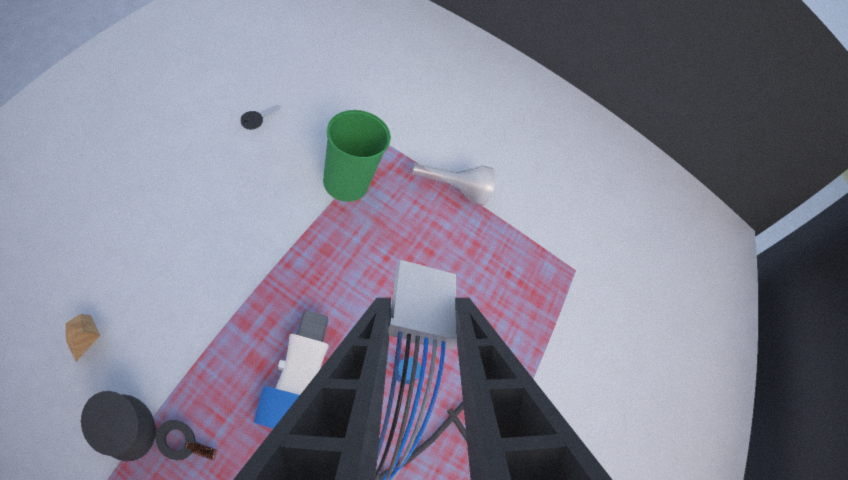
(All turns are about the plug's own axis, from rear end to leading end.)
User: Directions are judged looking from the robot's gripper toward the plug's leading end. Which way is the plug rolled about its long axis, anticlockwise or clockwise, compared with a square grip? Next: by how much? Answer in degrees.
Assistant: 18° clockwise
